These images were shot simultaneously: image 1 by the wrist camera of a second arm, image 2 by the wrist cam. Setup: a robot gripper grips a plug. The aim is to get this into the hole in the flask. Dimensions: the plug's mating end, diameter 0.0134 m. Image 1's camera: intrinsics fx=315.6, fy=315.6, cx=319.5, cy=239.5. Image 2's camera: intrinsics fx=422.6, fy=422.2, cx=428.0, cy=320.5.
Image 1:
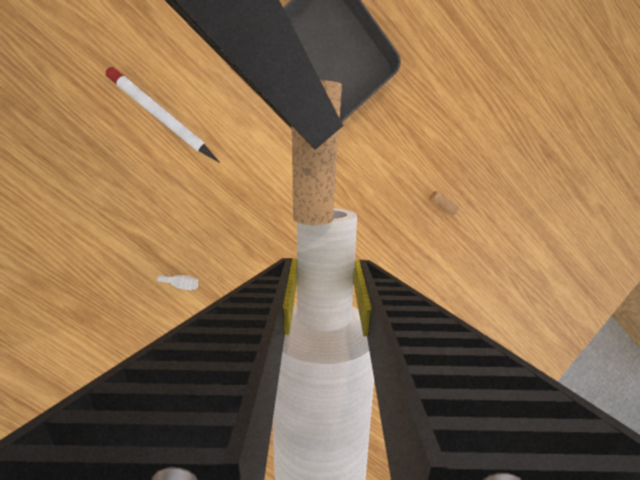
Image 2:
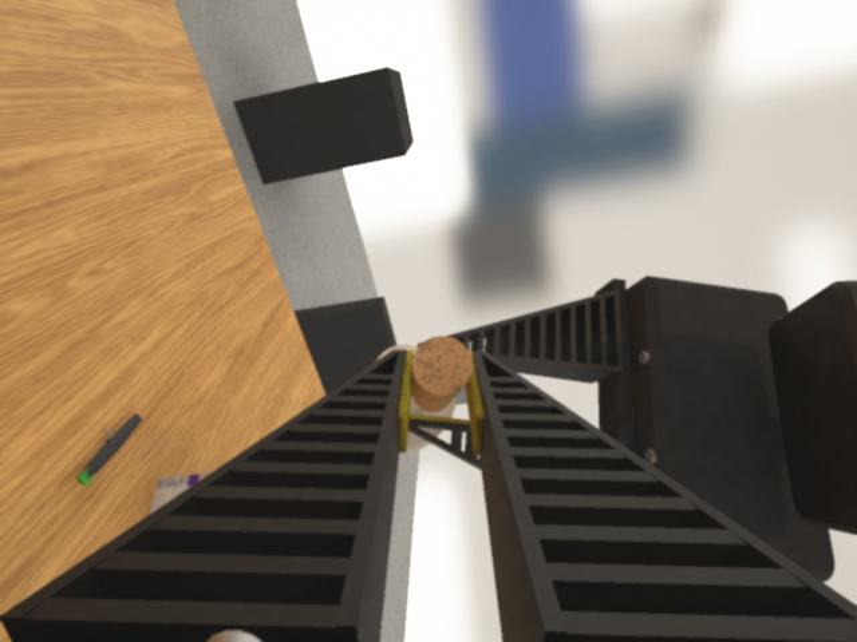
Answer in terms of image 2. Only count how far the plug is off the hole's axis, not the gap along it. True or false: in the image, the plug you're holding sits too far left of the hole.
False
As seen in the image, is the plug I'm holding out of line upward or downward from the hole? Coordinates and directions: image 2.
downward
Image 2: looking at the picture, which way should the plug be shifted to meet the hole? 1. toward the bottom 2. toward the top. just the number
2
